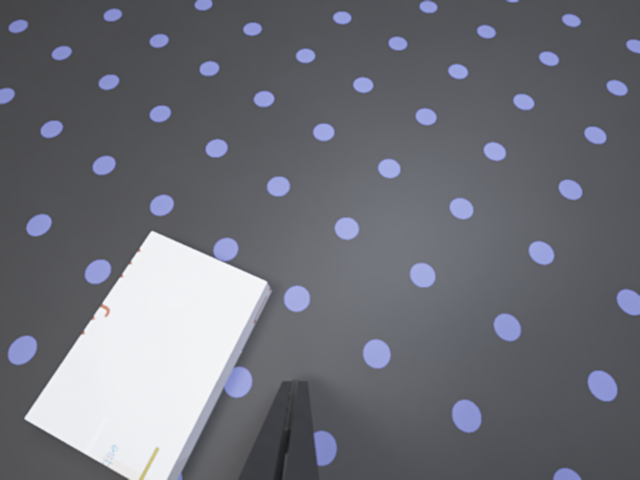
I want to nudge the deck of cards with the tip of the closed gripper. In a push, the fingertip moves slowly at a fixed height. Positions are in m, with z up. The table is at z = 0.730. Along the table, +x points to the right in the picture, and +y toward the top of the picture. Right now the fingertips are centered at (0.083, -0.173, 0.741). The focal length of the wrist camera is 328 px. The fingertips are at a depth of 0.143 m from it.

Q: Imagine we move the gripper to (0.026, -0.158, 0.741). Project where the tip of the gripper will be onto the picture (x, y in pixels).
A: (170, 352)

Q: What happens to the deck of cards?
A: It slides along with almost no turn.

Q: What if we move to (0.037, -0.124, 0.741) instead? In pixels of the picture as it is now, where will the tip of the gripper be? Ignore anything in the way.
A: (204, 277)

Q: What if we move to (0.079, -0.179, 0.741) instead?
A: (285, 404)

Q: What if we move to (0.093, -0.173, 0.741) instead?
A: (319, 388)
